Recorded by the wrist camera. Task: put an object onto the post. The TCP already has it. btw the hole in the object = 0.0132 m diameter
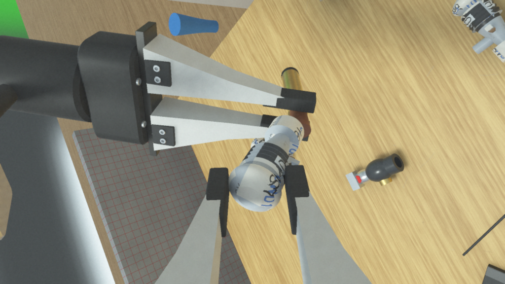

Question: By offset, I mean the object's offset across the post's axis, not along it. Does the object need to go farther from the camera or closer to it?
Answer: Farther from the camera, by 6.2 mm.
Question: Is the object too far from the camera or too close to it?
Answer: Too close to the camera, by 6.2 mm.
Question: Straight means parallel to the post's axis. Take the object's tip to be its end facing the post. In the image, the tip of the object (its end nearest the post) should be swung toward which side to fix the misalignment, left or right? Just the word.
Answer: left
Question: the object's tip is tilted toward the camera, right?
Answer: no
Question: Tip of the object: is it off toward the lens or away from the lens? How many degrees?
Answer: Away from the lens, 9.1°
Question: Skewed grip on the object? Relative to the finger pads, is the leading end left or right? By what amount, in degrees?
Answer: 21.7° right
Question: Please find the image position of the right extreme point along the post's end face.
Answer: (311,129)
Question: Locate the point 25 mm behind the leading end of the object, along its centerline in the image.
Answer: (275,150)
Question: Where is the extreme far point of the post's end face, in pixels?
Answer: (303,138)
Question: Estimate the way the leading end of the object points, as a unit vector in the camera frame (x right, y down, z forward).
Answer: [0.36, -0.52, 0.77]
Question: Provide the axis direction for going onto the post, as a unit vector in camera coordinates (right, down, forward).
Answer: [-0.01, -0.62, 0.79]
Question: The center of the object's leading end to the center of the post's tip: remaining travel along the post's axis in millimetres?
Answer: 4.3 mm
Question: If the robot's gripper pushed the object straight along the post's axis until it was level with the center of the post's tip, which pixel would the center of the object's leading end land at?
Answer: (286,126)
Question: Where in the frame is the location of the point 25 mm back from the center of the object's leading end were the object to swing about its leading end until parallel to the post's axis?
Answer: (291,154)
